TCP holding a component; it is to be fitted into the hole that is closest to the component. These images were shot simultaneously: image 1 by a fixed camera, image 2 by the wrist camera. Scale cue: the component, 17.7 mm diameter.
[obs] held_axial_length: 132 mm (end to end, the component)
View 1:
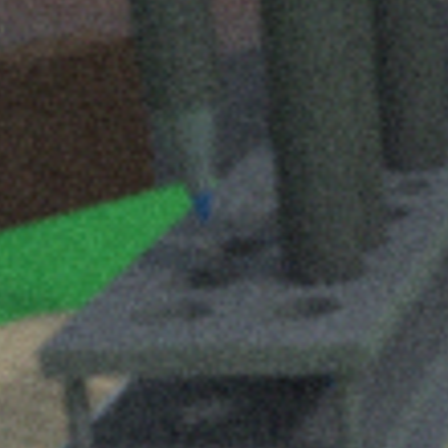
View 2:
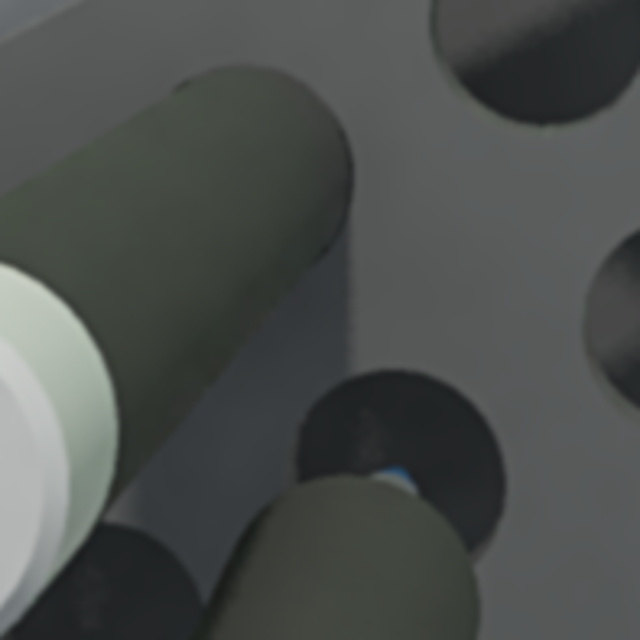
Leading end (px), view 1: (204, 222)
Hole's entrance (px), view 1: (203, 279)
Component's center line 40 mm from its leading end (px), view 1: (175, 41)
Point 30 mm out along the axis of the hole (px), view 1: (190, 146)
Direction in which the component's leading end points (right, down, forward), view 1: [0.17, 0.96, 0.23]
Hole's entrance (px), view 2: (394, 483)
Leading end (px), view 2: (396, 479)
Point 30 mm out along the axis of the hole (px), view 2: (347, 585)
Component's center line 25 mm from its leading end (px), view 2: (353, 598)
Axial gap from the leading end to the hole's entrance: 13.7 mm
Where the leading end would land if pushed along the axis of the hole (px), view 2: (415, 438)
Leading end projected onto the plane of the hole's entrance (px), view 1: (210, 282)

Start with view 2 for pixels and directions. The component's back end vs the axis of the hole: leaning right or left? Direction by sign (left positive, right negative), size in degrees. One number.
0

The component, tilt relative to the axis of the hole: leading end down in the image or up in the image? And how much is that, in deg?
Up, 5°

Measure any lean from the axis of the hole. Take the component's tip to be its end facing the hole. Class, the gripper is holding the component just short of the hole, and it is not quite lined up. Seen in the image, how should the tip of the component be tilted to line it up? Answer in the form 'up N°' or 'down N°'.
down 5°

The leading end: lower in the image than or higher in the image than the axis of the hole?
Higher

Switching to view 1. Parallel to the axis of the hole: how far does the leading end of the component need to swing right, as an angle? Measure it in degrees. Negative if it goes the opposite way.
-3

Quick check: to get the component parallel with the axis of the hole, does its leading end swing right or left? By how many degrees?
Left, 3°
